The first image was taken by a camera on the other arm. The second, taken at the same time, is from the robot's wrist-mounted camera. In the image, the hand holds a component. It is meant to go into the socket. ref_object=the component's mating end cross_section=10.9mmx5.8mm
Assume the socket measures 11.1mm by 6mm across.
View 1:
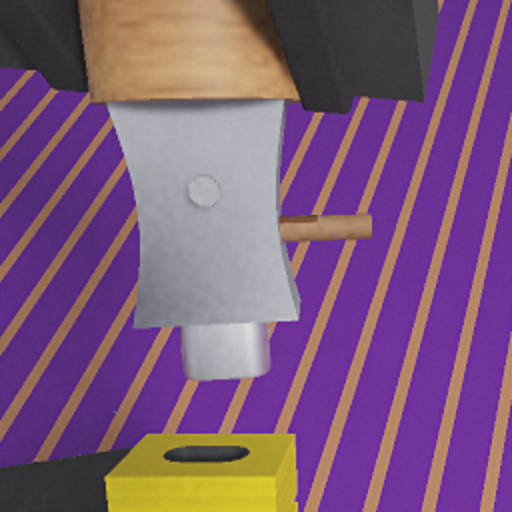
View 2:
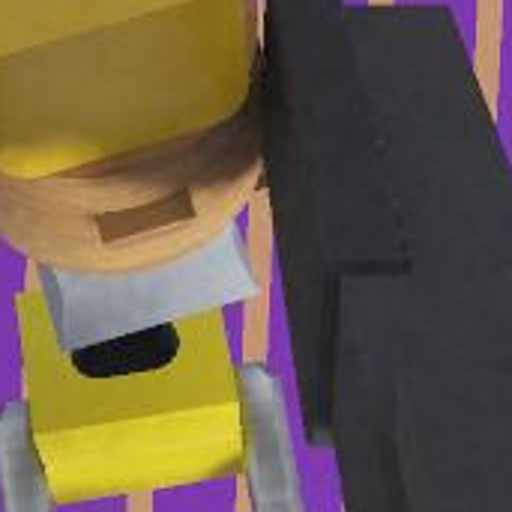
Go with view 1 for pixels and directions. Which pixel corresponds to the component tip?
x=228, y=373
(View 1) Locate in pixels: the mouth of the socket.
x=206, y=453
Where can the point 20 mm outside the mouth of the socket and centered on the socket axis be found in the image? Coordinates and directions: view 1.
x=196, y=301
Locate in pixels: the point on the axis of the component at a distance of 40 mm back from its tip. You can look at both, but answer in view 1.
x=197, y=36
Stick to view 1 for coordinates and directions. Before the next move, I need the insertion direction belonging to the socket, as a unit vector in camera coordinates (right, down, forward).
[0.00, 0.97, 0.25]
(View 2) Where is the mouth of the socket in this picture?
x=124, y=346
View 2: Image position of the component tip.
x=149, y=294
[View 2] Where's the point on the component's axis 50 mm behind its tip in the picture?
x=91, y=38
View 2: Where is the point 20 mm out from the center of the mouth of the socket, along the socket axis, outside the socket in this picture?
x=107, y=264
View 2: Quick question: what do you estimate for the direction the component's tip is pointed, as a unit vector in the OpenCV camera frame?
[0.10, 0.49, 0.86]
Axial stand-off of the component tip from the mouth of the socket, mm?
10.7 mm
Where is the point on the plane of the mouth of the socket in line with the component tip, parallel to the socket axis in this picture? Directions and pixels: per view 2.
x=156, y=337
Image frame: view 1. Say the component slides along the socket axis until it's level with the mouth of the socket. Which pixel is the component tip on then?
x=233, y=452
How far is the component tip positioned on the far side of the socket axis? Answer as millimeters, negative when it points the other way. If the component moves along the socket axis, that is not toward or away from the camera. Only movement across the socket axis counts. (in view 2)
0.4
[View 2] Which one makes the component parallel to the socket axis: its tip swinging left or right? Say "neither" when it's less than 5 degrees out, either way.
neither
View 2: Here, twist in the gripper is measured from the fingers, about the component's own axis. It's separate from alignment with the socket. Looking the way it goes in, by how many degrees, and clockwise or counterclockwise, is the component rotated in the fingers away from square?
It's rotated 16° counterclockwise away from square.
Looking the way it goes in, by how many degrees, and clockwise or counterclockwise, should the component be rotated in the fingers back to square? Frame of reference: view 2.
It should be rotated 16° clockwise back to square.
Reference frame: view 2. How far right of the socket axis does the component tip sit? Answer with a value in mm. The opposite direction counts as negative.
3.3
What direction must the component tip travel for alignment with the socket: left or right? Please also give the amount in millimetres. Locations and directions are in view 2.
left, 3.3 mm
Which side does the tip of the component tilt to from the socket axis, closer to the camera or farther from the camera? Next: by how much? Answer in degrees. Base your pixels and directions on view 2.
farther, 1 degree
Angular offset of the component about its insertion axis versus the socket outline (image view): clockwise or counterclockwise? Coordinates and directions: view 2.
counterclockwise
